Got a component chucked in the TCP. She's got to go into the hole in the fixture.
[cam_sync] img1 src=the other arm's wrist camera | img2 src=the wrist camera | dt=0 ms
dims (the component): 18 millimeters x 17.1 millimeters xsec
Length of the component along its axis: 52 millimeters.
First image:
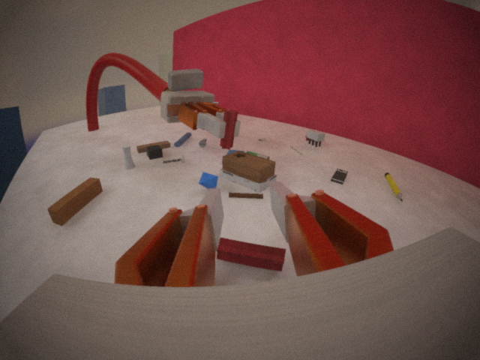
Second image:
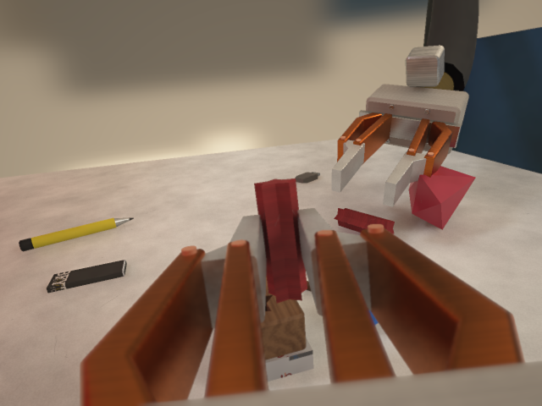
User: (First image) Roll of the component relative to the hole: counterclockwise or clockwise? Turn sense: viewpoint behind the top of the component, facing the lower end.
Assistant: clockwise

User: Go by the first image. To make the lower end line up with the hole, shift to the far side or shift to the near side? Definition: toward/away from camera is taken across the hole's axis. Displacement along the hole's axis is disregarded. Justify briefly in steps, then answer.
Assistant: The first image: lower end at (226, 147), hole at (240, 155)
The second image: lower end at (288, 293), hole at (254, 303)
Let g be the gap along the axis, d the offset away from the first image's camera, and s the offset to the right in the first image
s ≈ -20.2 mm
In the first image it looks 10.6 mm out along the axis: 0.94 g + 0.33 d + 0.01 s = 10.6
In the second image it looks 2.1 mm out along the axis: 0.81 g - 0.44 d + 0.39 s = 2.1
Solving: g = 11.8 mm, d = -0.9 mm
=> far side

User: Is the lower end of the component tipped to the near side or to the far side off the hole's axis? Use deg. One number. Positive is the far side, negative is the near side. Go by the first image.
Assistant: 6
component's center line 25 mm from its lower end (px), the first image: (228, 130)
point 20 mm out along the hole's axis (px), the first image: (240, 141)
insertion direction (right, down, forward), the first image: [-0.04, 0.90, 0.44]
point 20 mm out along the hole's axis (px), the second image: (250, 268)
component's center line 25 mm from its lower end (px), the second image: (282, 241)
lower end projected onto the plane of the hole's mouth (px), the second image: (290, 315)
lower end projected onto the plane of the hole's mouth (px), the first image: (226, 155)
